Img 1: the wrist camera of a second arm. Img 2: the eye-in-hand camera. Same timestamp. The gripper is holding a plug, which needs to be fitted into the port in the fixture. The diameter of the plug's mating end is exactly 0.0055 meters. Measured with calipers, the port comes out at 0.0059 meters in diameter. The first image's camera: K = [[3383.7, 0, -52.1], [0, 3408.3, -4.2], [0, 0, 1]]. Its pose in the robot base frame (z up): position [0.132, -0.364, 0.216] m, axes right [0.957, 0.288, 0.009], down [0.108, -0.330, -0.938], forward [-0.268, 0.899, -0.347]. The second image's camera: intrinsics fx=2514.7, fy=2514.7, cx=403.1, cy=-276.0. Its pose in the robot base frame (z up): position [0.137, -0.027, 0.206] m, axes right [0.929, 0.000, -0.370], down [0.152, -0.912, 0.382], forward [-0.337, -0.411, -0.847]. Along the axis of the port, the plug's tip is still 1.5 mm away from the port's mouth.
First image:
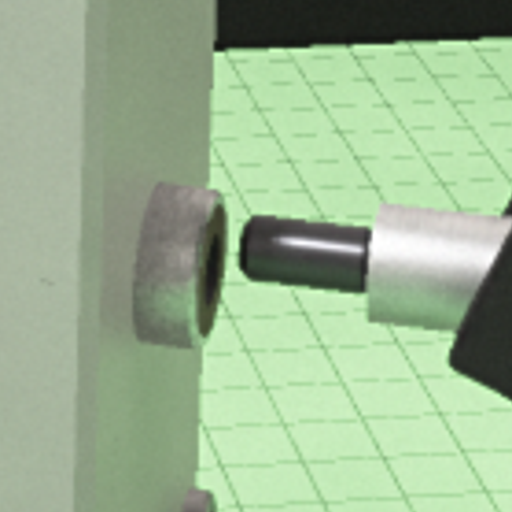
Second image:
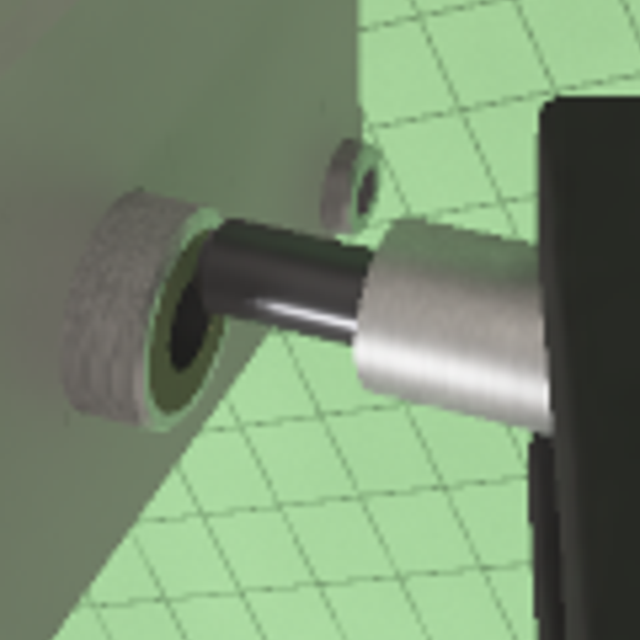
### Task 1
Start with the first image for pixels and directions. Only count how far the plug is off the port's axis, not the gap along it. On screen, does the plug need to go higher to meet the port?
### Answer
No
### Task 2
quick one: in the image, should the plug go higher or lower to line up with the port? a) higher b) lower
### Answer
b
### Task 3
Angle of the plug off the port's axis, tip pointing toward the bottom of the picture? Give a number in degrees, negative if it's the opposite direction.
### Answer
0
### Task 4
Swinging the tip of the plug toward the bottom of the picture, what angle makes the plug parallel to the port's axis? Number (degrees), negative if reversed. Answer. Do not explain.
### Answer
0
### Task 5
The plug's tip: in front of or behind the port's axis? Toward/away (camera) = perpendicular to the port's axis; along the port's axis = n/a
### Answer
Behind
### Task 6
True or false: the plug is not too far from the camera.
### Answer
False
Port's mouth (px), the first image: [211, 270]
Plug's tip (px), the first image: [242, 246]
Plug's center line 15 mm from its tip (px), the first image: [424, 268]
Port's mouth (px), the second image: [191, 320]
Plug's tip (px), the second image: [209, 262]
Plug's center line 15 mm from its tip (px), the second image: [456, 318]
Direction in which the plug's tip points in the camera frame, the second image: [-0.93, -0.13, 0.35]
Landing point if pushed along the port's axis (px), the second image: [185, 256]
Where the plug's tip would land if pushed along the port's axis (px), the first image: [224, 243]
